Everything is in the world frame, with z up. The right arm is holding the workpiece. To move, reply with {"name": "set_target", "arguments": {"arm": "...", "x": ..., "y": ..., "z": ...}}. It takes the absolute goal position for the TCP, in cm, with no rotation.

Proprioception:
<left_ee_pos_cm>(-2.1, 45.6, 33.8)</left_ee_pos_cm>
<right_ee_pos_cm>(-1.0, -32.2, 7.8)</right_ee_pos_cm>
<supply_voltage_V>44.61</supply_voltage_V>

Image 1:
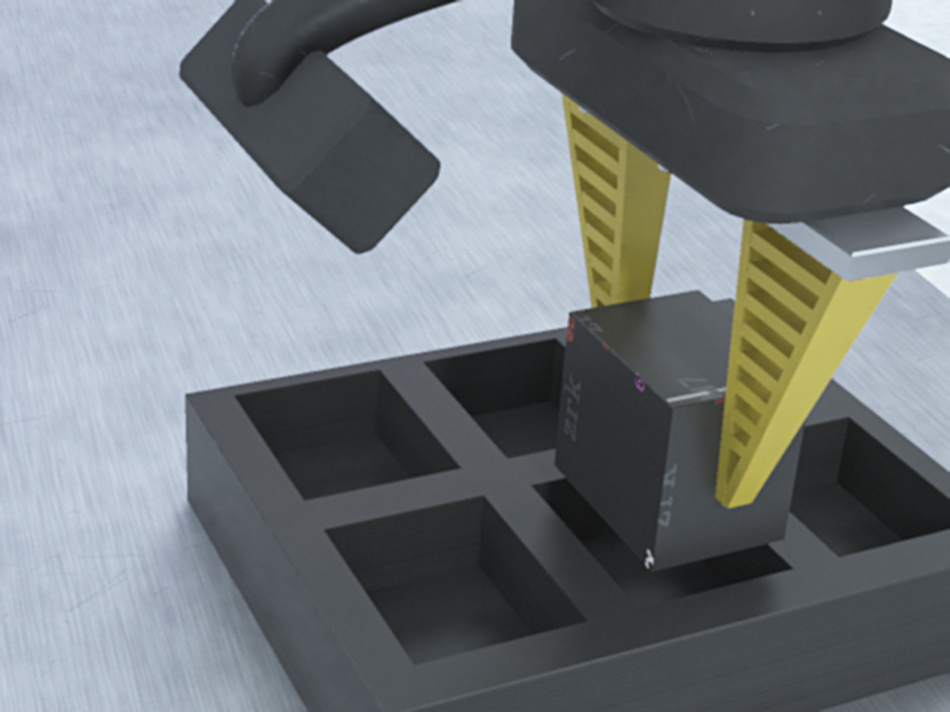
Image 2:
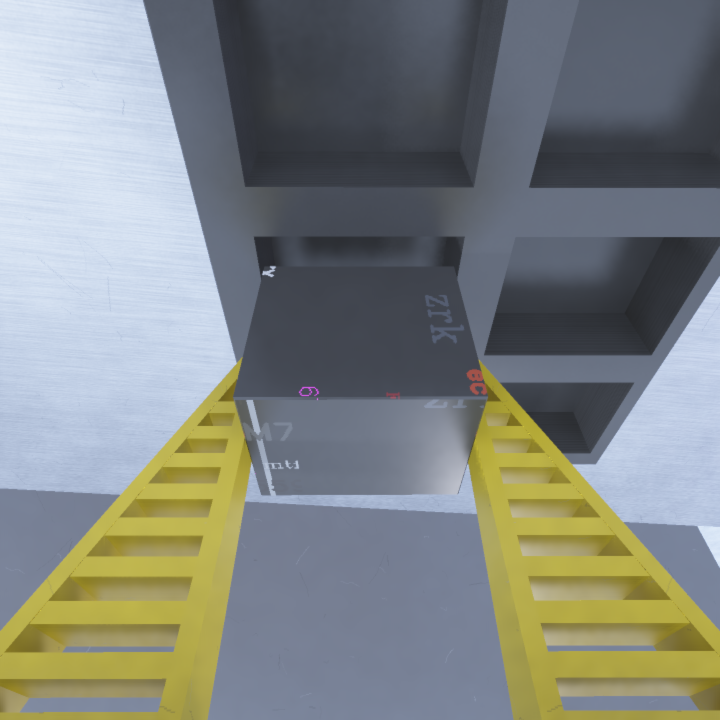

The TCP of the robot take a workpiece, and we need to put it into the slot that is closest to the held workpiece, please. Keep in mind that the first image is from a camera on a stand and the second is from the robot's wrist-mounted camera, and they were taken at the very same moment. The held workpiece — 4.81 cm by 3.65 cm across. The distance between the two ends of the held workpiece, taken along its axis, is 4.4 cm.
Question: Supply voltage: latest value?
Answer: 44.61 V
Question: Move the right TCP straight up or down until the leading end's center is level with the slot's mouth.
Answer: {"name": "set_target", "arguments": {"arm": "right", "x": -1.0, "y": -32.2, "z": 7.1}}
